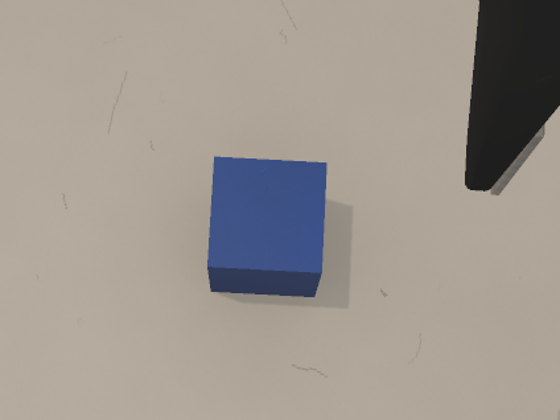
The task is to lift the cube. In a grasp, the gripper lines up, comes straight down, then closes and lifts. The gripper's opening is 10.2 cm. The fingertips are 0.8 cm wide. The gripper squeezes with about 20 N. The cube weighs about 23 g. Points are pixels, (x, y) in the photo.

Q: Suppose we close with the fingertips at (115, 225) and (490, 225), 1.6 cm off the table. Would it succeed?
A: Yes.
